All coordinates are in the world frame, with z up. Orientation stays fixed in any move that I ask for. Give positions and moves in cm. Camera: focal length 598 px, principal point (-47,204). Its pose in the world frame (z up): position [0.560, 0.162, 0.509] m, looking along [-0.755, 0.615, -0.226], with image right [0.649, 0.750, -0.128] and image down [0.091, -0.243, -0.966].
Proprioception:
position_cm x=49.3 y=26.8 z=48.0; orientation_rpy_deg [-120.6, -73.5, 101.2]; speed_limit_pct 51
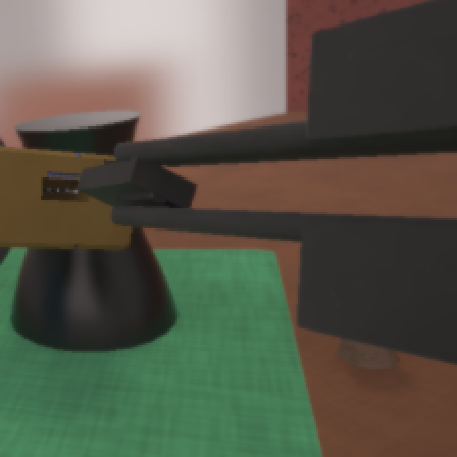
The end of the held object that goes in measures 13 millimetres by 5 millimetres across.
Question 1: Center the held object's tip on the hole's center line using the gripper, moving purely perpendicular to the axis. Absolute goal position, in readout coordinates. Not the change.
x=49.2 y=26.6 z=48.1
